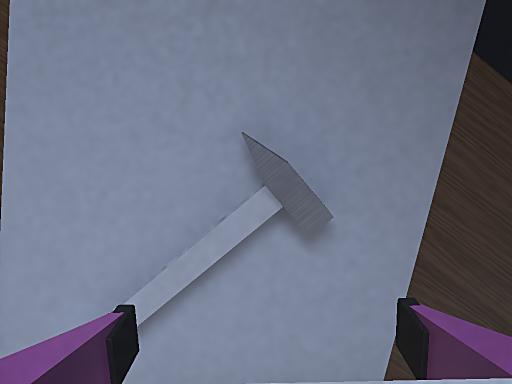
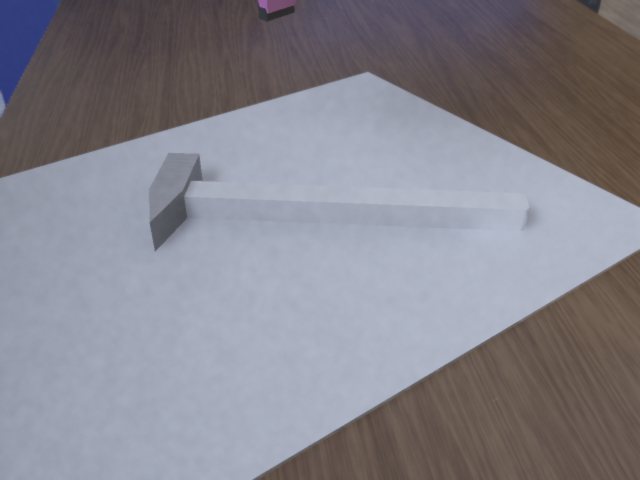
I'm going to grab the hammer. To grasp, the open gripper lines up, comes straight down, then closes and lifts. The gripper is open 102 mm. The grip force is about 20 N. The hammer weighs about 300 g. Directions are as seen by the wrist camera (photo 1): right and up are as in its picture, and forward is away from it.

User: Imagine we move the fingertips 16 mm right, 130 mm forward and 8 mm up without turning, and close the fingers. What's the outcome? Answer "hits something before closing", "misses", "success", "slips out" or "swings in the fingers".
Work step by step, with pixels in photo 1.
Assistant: Open fingertips: (214, 252) and (350, 249)
Their height above the table: 8 mm
Way in: a finger hits the hammer at (211, 243).
Answer: hits something before closing
